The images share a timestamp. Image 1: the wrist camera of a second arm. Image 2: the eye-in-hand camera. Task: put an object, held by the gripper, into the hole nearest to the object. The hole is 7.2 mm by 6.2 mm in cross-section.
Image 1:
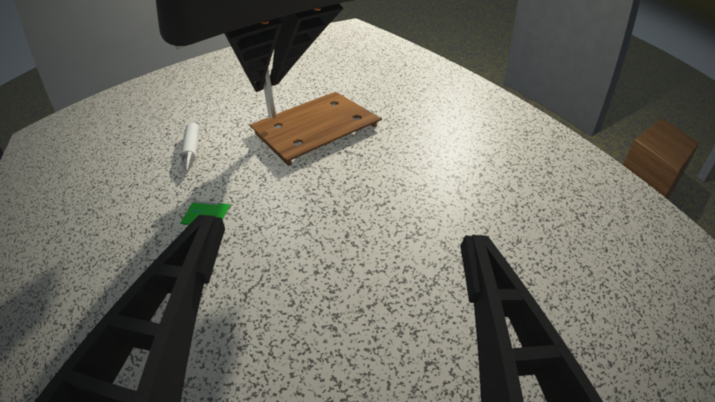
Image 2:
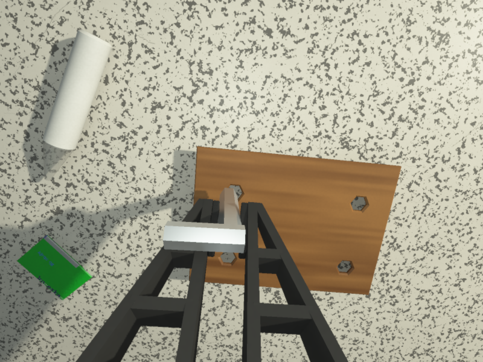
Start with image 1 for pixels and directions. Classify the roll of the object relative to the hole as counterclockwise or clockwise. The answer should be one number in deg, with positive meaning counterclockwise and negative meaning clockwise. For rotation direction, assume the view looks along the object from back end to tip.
1
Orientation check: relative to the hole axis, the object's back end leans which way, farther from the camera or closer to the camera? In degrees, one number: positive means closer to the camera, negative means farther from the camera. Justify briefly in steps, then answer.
If it were straight, the object would be seen about 61° from end-on
It's seen about 66° from end-on
Its back end leans 66 - 61 = 5° farther from the camera, so its tip points closer to the camera
So: -5
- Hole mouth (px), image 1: [277, 125]
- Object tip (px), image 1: [272, 117]
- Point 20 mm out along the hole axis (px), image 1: [274, 103]
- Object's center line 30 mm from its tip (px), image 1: [266, 80]
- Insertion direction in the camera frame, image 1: [0.02, 0.73, 0.69]
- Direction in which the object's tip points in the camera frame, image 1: [0.05, 0.78, 0.62]
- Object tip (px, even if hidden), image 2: [228, 194]
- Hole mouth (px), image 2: [234, 193]
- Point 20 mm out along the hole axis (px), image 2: [233, 210]
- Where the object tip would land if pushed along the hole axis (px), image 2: [229, 188]
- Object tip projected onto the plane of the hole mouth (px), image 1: [274, 125]
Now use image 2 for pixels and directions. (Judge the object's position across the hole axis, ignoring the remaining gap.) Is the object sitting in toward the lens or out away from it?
in
